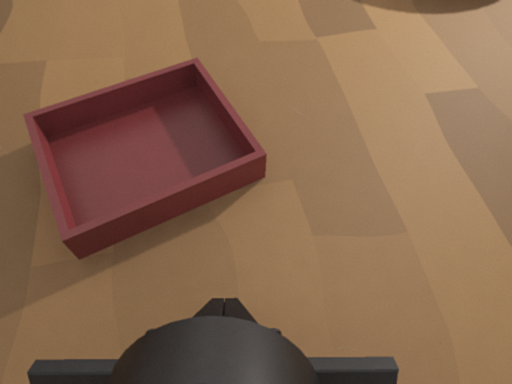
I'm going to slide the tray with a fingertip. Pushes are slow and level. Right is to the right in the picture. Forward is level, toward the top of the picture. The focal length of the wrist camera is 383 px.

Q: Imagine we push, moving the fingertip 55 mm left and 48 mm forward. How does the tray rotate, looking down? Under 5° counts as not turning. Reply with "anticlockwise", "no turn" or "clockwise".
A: clockwise

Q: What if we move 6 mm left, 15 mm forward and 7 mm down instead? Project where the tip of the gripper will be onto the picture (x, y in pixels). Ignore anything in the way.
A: (214, 272)

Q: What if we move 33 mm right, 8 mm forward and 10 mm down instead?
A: (300, 291)

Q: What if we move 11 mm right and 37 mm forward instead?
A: (252, 223)
